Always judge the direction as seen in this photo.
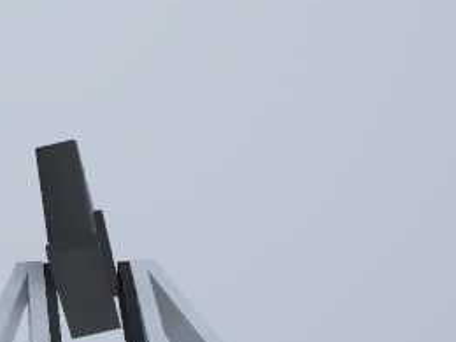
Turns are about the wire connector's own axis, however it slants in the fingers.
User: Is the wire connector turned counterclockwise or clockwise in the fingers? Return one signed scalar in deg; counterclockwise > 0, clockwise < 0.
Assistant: 13
